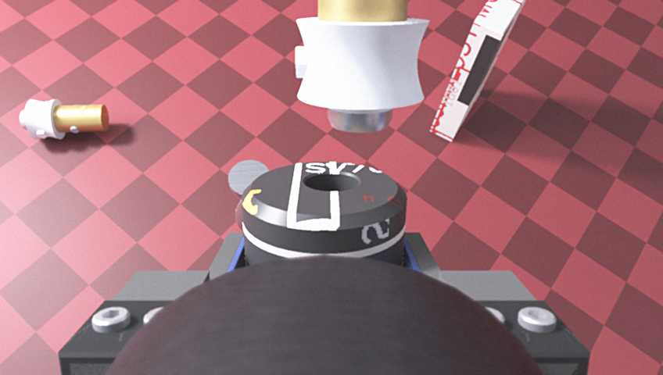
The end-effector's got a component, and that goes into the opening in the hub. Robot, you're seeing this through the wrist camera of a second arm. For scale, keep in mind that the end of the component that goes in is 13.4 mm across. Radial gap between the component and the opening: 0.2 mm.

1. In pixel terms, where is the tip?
[359, 125]
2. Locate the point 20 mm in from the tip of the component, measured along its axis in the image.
[362, 24]
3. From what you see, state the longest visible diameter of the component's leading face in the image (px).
56 px
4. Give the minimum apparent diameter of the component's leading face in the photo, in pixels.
14 px
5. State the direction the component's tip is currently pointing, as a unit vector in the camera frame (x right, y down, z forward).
[0.00, 0.93, 0.37]
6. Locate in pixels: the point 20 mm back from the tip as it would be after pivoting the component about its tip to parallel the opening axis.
[362, 24]
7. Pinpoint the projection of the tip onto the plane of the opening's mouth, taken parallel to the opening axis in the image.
[357, 209]
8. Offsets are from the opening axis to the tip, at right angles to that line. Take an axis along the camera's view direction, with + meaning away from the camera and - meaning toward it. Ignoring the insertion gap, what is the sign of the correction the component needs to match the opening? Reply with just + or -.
+
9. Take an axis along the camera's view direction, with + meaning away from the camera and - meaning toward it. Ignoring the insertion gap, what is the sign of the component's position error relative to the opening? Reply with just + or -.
-
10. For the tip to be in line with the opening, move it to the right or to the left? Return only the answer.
left
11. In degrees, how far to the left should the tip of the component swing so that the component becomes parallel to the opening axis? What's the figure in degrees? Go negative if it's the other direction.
0
